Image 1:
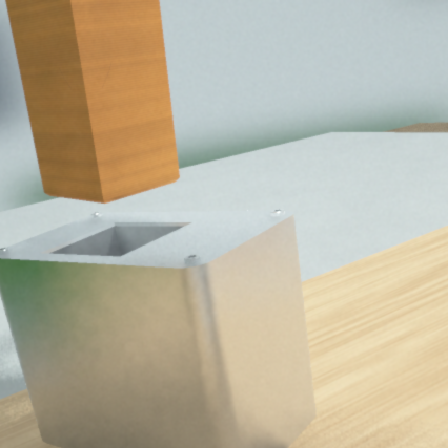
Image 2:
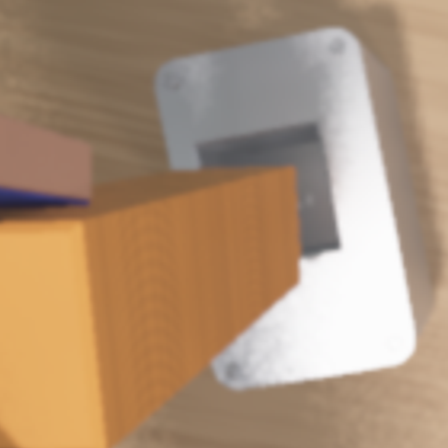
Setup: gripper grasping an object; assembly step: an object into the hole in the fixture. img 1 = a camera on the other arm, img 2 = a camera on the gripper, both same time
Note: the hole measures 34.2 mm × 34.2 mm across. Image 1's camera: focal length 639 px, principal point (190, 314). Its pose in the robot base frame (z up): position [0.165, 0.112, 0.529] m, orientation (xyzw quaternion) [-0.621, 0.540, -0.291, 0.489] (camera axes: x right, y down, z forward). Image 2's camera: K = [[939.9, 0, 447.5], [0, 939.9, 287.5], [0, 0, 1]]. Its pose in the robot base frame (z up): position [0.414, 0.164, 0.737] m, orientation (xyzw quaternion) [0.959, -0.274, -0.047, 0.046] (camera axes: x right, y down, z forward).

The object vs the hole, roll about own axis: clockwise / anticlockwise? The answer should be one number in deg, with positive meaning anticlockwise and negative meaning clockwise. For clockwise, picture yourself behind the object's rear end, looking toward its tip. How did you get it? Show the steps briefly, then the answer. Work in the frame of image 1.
Across its tip, its midline runs from (76, 199) to (145, 179)
Matched to the hole, that would run from (80, 200) to (140, 179)
So it's rolled about 9° clockwise
Final answer: -9

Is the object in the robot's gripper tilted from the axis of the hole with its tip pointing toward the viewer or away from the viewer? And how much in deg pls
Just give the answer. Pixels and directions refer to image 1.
Away, 3°

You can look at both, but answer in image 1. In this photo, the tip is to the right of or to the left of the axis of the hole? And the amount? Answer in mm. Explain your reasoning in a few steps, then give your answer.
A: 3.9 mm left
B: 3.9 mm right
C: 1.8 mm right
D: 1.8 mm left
Tip at (112, 189), hole at (116, 237)
Gap along the axis ≈ 16.8 mm
Pushed straight in, it lands at (123, 241)
Its miss has a component of 5.6 px to the right
Scale that way ≈ 3.1 px/mm
Offset = 5.6 / 3.1 = 1.8 mm
Final answer: C

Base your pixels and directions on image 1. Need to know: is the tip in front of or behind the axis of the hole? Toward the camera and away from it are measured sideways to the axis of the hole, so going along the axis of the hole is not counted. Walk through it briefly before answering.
Image 1: tip at (112, 189), hole at (116, 237)
Image 2: tip at (242, 225), hole at (267, 197)
Let g be the gap along the axis, d the offset away from image 1's camera, and s the offset to the right in image 1
s ≈ 1.8 mm
In image 1 it looks 14.9 mm out along the axis: 0.98 g + 0.22 d = 14.9
In image 2 it looks 6.6 mm across the axis (down is positive): -0.78 d + 0.63 s = 6.6
Solving: g = 16.8 mm, d = -7.0 mm
Final answer: In front

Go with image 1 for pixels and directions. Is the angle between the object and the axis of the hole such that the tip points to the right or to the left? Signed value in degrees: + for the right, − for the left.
-3
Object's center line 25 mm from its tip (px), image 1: (99, 105)
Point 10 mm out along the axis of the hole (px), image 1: (110, 207)
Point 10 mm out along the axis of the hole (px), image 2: (258, 198)
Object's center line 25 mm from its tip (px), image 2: (213, 238)
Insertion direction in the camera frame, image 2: [0.07, -0.11, 0.99]
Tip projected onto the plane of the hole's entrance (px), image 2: (259, 222)
